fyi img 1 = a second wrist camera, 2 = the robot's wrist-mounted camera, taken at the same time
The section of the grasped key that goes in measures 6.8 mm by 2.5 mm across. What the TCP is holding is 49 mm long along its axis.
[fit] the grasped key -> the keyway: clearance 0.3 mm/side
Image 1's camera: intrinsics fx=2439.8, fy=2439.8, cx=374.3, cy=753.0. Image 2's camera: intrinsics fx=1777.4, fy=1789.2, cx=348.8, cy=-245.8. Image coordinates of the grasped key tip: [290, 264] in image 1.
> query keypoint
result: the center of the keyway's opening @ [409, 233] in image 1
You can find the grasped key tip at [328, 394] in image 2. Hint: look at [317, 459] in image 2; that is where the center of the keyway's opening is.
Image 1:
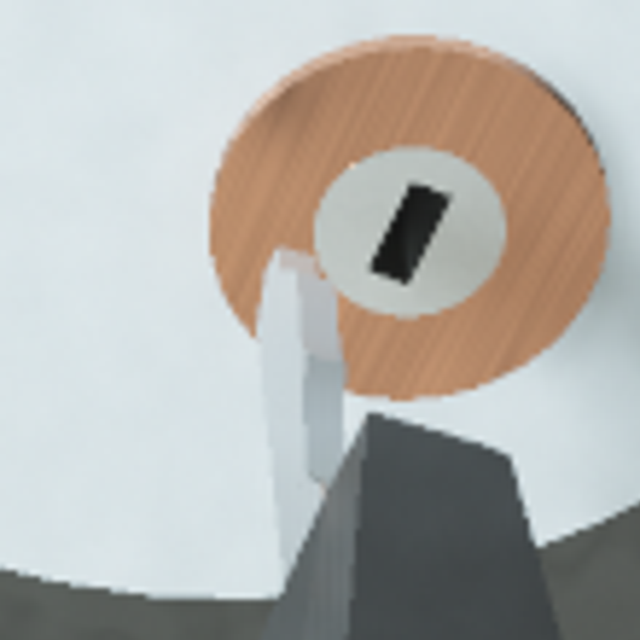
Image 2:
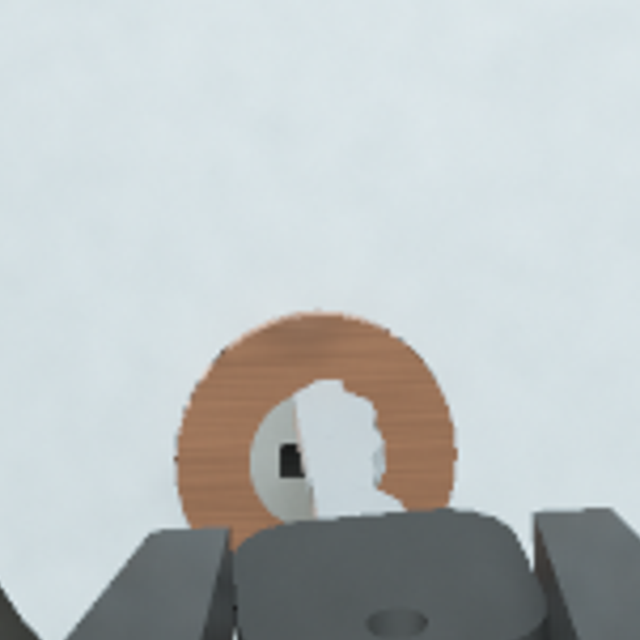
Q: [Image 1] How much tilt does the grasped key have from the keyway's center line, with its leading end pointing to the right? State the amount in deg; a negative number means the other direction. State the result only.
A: -3

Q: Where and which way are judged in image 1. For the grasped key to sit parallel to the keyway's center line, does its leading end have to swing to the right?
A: yes

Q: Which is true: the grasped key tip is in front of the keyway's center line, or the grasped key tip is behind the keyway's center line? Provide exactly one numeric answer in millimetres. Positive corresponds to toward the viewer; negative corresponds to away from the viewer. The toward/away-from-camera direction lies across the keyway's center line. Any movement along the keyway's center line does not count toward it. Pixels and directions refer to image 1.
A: 4
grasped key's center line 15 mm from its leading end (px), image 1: [308, 406]
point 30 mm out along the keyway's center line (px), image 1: [433, 505]
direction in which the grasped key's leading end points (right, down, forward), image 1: [-0.10, -0.70, 0.71]
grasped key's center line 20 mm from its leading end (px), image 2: [353, 486]
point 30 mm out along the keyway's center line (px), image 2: [352, 587]
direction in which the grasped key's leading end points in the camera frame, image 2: [-0.11, -0.01, 0.99]
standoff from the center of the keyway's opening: 10 mm
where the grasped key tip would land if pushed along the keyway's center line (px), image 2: [319, 364]
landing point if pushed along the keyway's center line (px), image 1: [288, 187]
